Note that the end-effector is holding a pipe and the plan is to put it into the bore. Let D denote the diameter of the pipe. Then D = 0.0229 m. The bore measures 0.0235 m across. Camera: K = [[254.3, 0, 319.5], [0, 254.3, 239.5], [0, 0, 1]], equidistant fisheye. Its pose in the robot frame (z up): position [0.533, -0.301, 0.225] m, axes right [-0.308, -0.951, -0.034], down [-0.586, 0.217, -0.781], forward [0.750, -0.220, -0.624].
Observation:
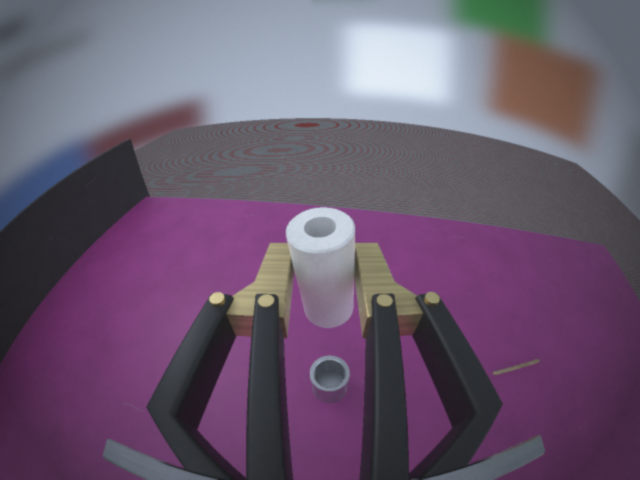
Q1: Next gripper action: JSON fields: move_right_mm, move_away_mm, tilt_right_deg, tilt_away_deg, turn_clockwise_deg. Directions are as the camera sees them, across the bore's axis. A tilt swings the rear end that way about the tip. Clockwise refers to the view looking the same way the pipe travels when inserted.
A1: {"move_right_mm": 0.1, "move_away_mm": 2.3, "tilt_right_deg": 3, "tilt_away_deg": 4, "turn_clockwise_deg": 0}
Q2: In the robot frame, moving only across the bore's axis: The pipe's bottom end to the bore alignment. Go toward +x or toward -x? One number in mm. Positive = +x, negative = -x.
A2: 2.2
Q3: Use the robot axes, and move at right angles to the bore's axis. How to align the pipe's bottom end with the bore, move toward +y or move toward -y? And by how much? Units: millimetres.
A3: -y, 0.8 mm
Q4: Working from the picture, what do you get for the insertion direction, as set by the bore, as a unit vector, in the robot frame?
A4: [0.00, 0.00, -1.00]
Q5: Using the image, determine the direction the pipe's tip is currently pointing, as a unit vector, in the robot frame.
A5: [0.05, -0.07, -1.00]
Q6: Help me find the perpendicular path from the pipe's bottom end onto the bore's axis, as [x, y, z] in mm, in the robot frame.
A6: [2.2, -0.8, 0.0]
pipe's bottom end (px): (328, 306)
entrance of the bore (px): (329, 372)
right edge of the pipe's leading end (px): (353, 305)
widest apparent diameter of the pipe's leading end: 49 px
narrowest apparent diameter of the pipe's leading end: 41 px
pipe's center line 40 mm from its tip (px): (321, 244)
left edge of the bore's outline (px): (314, 372)
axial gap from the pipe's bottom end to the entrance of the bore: 90.8 mm
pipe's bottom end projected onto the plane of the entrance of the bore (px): (329, 375)
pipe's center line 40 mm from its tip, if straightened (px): (327, 238)
